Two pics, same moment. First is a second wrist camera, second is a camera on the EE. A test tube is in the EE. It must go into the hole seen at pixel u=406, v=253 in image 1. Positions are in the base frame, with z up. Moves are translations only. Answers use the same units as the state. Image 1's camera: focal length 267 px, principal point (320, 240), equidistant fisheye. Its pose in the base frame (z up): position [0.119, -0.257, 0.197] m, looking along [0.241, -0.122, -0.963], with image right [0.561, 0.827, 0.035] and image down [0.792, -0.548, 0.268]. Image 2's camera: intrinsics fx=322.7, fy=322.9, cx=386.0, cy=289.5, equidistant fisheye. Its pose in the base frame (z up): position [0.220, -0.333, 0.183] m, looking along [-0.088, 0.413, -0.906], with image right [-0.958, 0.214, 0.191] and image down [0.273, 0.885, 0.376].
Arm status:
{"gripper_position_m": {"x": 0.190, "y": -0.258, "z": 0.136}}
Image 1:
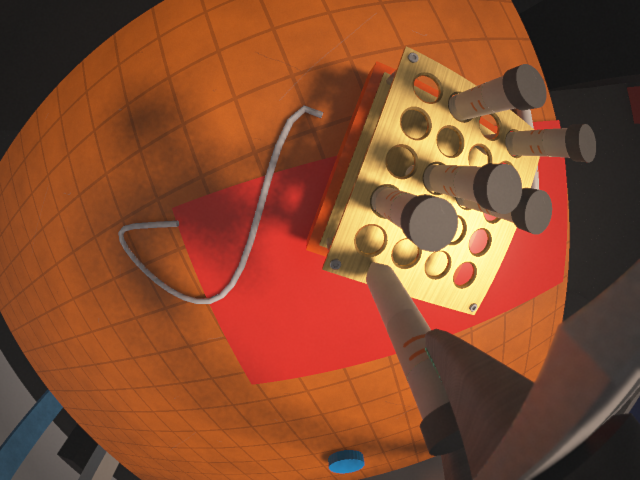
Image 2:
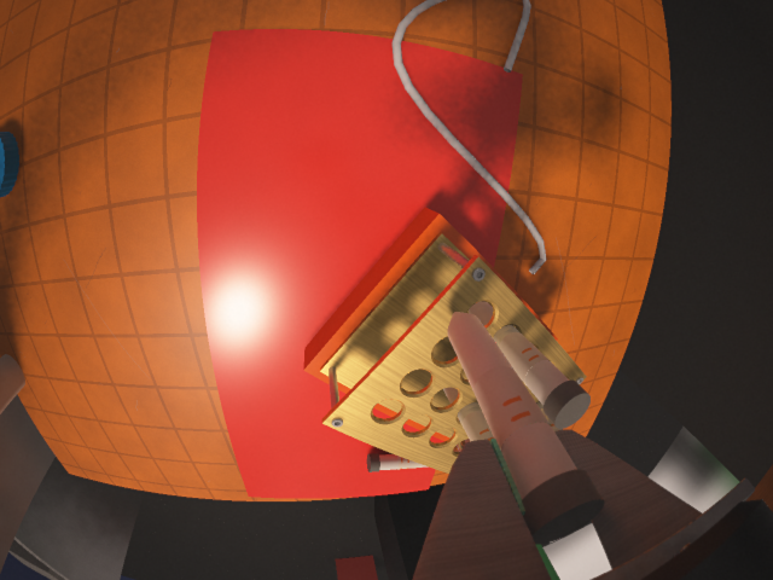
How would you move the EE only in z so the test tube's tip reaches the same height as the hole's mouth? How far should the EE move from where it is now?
{"x": 0.000, "y": 0.000, "z": 0.000}
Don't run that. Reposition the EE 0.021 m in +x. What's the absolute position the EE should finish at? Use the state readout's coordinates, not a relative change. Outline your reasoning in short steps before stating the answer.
Now at {"x": 0.190, "y": -0.258, "z": 0.136}
Move by {"x": 0.021, "y": 0.000, "z": 0.000}
x: 0.190 + 0.021 = 0.211
y: -0.258 + 0.000 = -0.258
z: 0.136 + 0.000 = 0.136
So: {"x": 0.211, "y": -0.258, "z": 0.136}
